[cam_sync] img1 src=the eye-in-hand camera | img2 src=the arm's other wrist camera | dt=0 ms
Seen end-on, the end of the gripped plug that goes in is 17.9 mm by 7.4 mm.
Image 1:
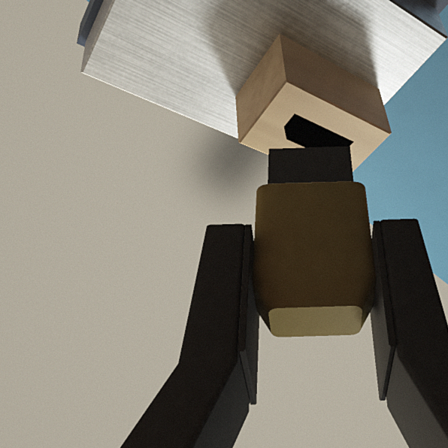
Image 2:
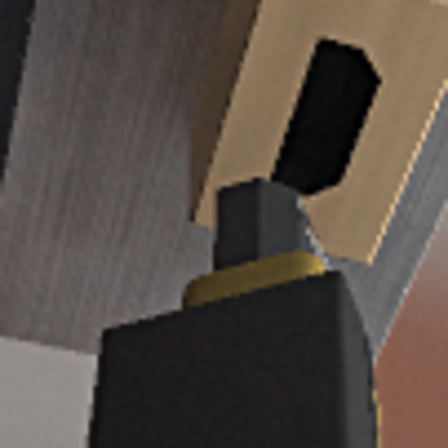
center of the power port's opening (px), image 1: (316, 138)
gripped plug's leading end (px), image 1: (309, 159)
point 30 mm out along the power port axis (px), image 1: (332, 232)
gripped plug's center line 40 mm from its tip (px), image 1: (315, 305)
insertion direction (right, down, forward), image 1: [-0.12, -0.82, 0.56]
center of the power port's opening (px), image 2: (326, 124)
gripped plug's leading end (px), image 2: (281, 245)
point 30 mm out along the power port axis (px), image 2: (353, 300)
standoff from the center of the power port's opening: 14 mm
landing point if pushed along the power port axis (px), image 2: (274, 169)
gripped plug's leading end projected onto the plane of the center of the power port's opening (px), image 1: (302, 117)
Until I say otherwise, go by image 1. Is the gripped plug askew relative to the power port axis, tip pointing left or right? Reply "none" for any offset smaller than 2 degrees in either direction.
right
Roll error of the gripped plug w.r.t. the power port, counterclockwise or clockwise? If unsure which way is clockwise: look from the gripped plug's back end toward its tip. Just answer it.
counterclockwise
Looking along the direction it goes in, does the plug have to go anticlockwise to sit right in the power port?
No
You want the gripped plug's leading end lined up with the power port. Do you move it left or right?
right
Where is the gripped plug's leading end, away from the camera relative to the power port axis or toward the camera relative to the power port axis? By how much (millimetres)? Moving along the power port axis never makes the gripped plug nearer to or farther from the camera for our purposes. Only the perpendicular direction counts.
toward, 7 mm
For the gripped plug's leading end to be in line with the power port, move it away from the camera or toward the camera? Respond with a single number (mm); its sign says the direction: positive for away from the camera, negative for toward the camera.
+7
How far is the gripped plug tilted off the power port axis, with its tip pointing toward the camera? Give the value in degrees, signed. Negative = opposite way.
-4
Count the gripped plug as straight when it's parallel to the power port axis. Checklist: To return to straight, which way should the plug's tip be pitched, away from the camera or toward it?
The tip should be pitched 4° toward the camera.
